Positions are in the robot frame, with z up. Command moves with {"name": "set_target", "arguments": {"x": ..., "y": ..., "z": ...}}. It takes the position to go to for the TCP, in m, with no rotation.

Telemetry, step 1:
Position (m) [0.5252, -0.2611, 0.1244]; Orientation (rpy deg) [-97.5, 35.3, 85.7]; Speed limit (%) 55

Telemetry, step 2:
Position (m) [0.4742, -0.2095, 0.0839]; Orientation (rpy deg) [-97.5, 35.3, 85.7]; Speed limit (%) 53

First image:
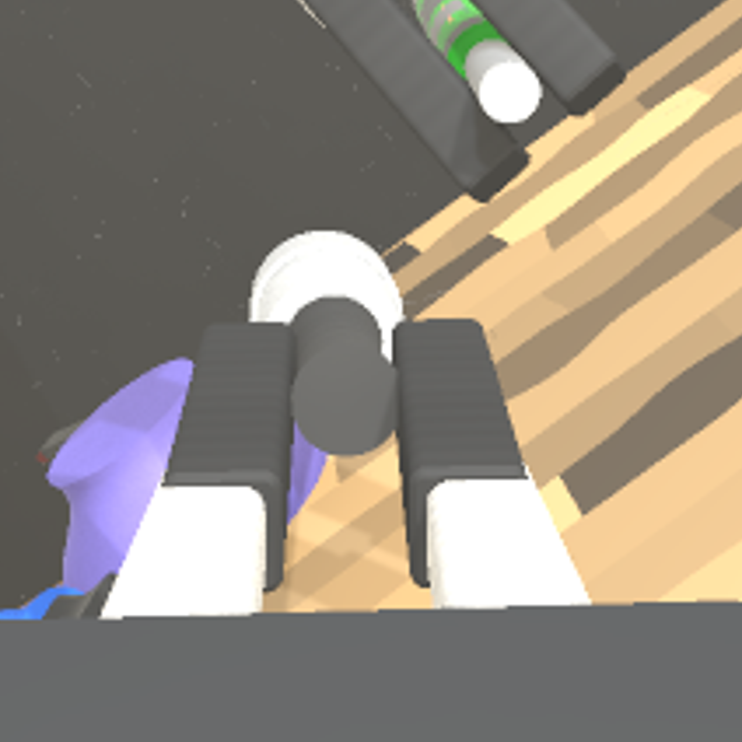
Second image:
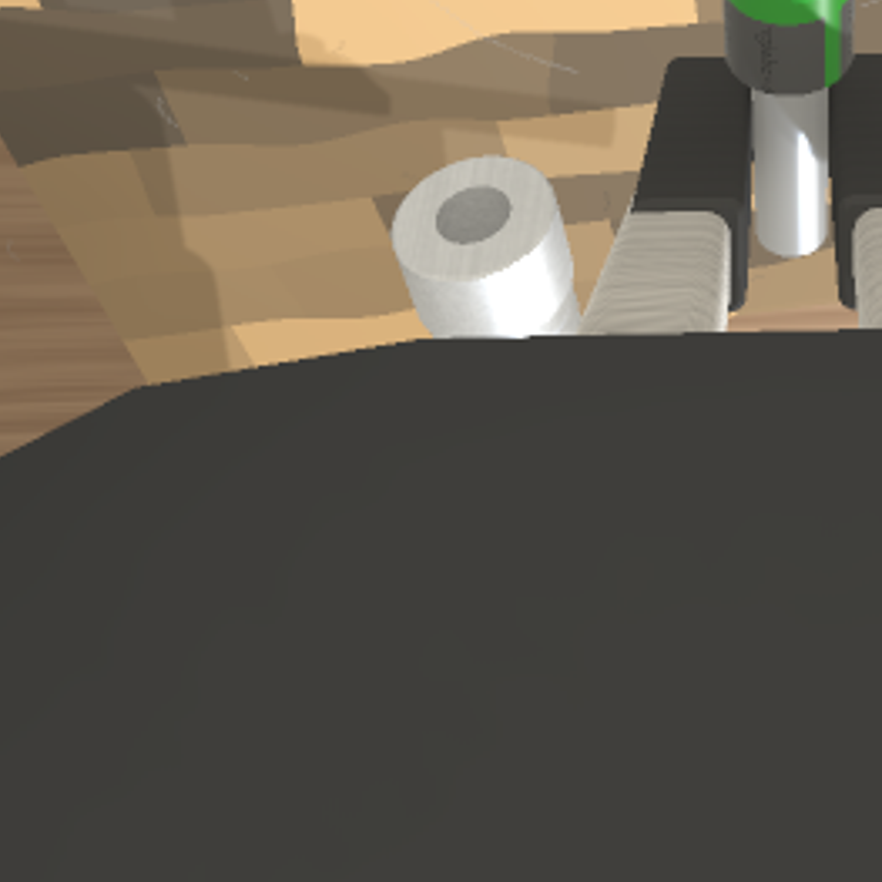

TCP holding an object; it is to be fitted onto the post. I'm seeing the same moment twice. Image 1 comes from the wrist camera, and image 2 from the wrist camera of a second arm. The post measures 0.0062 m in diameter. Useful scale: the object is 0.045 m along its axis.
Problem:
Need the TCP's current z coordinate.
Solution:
0.0839 m

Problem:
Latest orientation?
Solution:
[-97.5, 35.3, 85.7]
